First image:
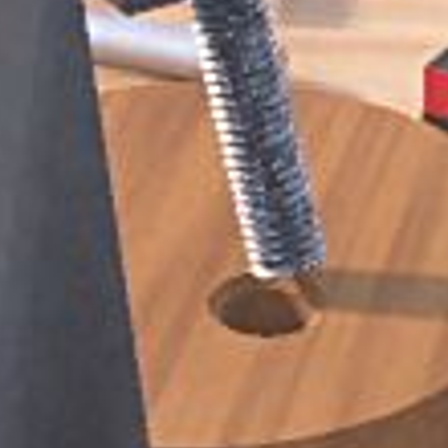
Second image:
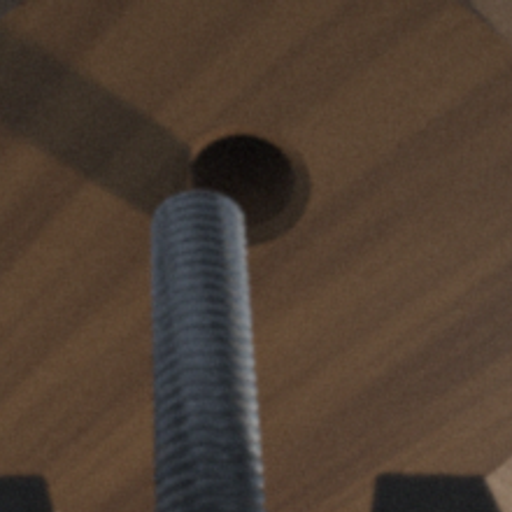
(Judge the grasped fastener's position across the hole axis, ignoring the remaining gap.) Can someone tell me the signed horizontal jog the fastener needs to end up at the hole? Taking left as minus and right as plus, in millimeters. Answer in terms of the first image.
-2.2 mm
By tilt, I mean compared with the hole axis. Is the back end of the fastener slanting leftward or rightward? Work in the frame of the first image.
It slants leftward.
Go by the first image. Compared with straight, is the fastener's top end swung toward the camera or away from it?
The top end is swung away from the camera.
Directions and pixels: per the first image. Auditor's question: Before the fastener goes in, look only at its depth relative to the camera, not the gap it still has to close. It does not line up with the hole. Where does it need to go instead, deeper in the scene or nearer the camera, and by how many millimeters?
Nearer the camera, 3.6 mm
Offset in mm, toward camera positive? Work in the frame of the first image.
-3.6 mm
